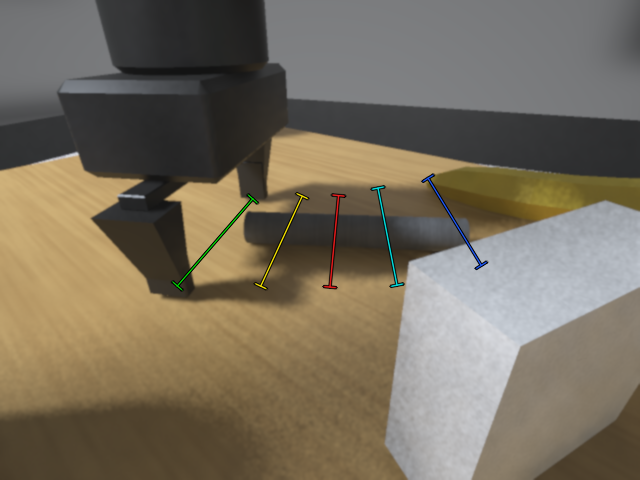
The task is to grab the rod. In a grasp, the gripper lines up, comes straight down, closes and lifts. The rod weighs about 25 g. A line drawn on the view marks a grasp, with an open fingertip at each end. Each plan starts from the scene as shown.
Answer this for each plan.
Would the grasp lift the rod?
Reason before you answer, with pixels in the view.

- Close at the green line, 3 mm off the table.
Open fingertips: [177, 285] and [252, 198]
Way in: clear.
Between the pads: nothing. They close 8 mm to the side of it.
Answer: No.

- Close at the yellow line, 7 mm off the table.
Open fingertips: [260, 286] and [302, 196]
Way in: clear.
The fingers overlap it by 11 mm from their tips.
Width at the pads: 17 mm
Once gripped, the pads press on it head-on.
Weight: about 25 g
Center of mass: [353, 231], 37 mm horizontally from the middle of where it's gripped
The pads can hold that.
Answer: Yes.

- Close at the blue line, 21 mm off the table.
Open fingertips: [481, 265] and [428, 178]
Way in: clear.
Between the pads: nothing. They close 3 mm short of it.
Answer: No.
